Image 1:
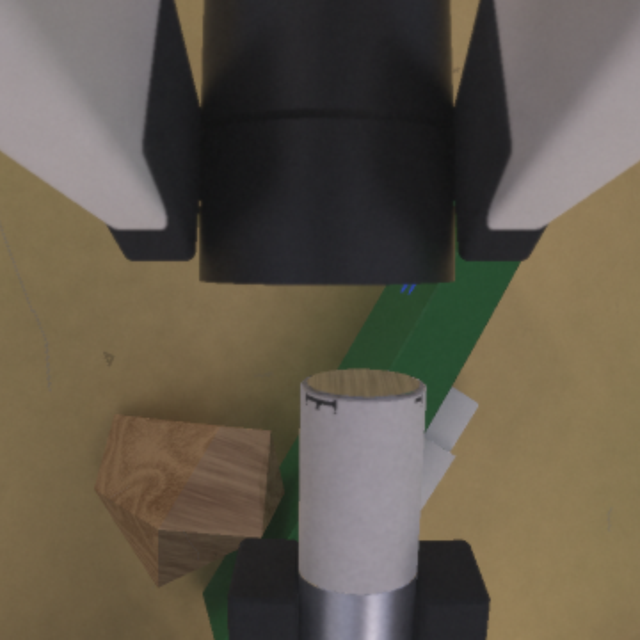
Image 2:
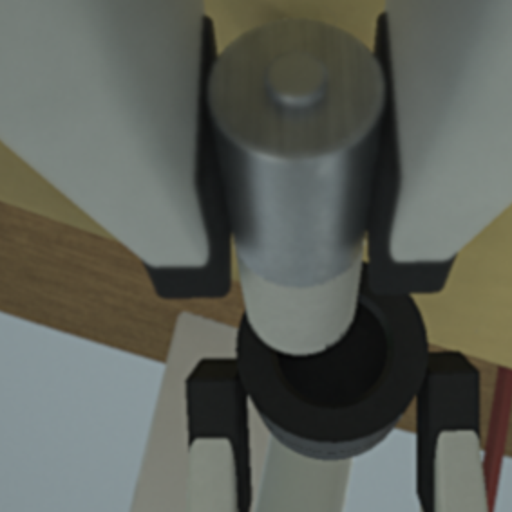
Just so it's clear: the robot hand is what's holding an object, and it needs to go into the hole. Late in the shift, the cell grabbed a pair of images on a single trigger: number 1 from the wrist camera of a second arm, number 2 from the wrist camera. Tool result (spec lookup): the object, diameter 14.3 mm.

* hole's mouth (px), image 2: (332, 347)
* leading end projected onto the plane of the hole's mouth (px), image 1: (363, 279)
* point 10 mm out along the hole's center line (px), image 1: (327, 371)
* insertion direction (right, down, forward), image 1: [0.00, -1.00, 0.05]
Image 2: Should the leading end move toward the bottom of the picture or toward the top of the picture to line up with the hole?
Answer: down
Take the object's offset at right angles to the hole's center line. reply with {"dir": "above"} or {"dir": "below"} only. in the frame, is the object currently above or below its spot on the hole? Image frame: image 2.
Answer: {"dir": "above"}
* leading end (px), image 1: (363, 382)
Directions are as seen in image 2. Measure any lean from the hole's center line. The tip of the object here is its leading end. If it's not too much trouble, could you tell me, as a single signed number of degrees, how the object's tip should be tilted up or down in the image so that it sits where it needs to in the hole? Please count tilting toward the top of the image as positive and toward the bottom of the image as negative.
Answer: +6°
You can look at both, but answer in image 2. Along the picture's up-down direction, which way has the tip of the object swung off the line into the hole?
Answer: Downward
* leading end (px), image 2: (300, 303)
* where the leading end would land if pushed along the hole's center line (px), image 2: (302, 323)
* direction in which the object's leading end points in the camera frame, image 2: [-0.01, 0.43, 0.90]
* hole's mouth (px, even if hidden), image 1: (327, 280)
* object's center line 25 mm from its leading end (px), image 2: (298, 220)
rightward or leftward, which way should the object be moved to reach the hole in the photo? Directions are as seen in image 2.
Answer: rightward
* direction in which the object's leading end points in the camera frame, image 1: [0.02, -1.00, -0.05]
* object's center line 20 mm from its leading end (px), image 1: (358, 541)
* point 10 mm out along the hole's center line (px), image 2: (332, 331)
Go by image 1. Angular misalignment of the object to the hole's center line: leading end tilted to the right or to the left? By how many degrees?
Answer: 1 degree right
